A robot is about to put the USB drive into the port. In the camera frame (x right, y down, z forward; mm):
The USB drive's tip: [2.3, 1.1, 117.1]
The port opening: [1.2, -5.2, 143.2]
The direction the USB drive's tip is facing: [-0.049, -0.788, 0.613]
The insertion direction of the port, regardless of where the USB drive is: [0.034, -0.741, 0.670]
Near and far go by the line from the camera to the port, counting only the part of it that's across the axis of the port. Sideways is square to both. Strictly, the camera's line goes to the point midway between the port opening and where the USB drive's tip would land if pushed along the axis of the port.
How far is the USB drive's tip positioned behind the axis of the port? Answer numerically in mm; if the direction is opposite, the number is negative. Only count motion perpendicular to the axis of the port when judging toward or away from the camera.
-15.2
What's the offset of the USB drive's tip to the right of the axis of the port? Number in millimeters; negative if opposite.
+1.7
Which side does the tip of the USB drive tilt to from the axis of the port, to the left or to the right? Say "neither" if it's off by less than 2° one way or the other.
left
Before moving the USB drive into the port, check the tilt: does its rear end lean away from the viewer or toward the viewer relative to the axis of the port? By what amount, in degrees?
4° away
